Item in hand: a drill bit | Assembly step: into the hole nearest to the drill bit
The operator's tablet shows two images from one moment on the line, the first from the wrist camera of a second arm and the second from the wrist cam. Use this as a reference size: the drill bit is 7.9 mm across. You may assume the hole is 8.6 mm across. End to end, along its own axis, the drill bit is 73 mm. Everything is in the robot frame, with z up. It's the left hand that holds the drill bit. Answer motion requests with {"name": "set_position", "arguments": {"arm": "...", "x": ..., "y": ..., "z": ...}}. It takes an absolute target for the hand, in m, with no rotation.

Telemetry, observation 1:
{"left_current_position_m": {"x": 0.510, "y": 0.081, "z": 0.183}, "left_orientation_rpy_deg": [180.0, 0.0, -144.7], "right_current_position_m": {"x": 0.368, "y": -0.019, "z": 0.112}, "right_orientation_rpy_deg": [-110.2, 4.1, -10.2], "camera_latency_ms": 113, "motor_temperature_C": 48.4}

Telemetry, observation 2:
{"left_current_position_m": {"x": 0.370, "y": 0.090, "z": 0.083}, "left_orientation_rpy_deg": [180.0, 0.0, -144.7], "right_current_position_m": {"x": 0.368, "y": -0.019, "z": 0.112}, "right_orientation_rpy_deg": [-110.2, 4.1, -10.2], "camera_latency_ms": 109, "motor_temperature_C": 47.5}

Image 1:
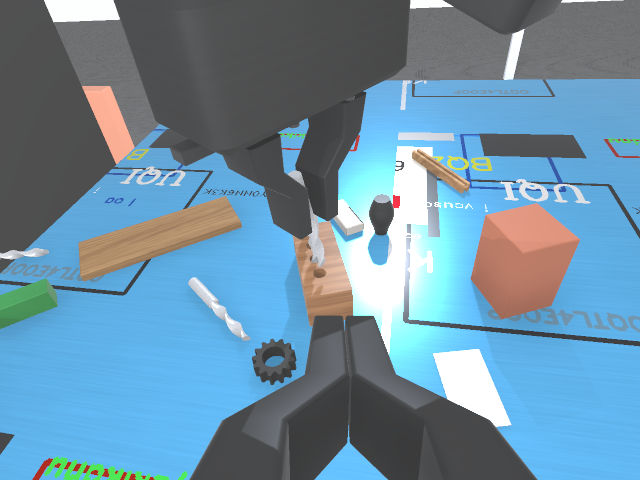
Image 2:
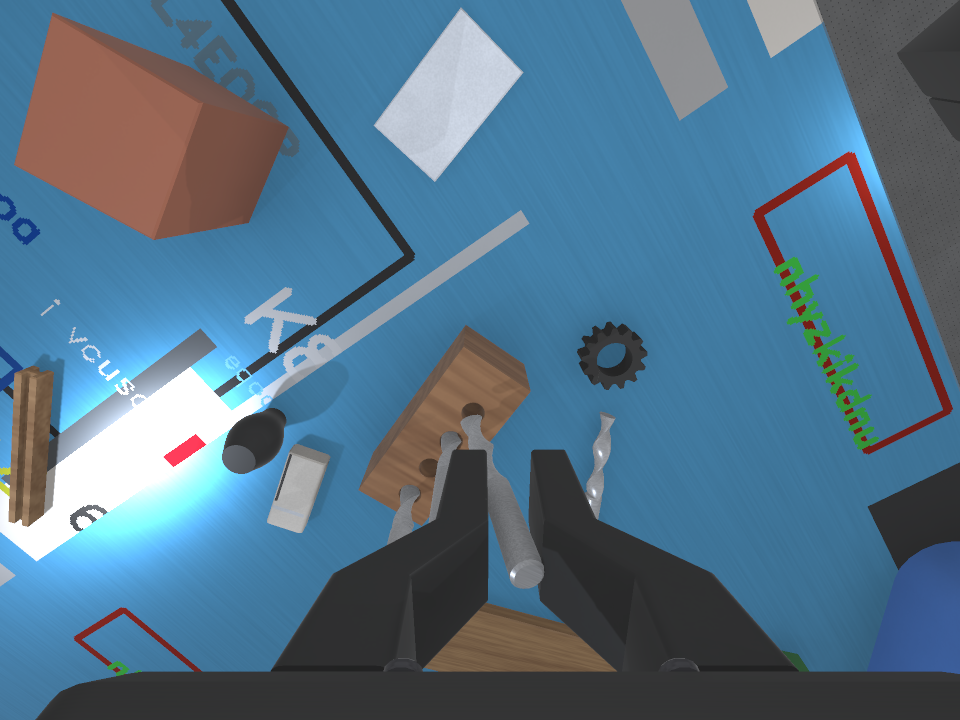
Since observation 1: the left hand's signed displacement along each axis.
{"x": -0.140, "y": 0.009, "z": -0.100}
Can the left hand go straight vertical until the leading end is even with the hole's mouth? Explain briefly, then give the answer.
Now at {"x": 0.370, "y": 0.090, "z": 0.083}
Move by {"x": 0.000, "y": 0.000, "z": -0.011}
x: 0.370 + 0.000 = 0.370
y: 0.090 + 0.000 = 0.090
z: 0.083 - 0.011 = 0.072
Answer: {"name": "set_position", "arguments": {"arm": "left", "x": 0.370, "y": 0.090, "z": 0.072}}
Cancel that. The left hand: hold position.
{"name": "set_position", "arguments": {"arm": "left", "x": 0.370, "y": 0.090, "z": 0.083}}
